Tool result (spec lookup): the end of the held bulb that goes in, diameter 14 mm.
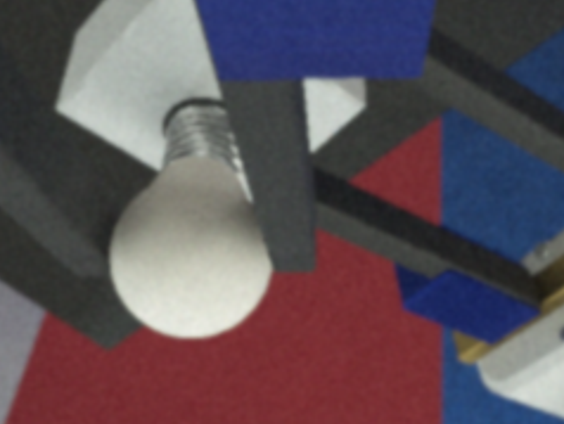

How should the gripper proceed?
It's lined up and straight, so slide it straight in.
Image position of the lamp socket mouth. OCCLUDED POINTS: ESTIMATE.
(205, 131)
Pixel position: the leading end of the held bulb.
(206, 133)
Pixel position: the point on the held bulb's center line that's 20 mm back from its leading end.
(197, 213)
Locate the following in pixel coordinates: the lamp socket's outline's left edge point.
(162, 125)
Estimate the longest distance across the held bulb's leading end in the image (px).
77
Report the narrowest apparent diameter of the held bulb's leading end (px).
58
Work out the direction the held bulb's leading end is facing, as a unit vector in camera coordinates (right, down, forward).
[0.00, -0.72, 0.69]
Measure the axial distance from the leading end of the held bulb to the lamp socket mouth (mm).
1.1
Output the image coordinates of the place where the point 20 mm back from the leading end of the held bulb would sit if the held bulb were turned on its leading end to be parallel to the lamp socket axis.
(196, 213)
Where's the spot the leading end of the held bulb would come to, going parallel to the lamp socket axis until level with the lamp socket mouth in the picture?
(206, 129)
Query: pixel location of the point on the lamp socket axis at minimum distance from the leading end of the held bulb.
(204, 135)
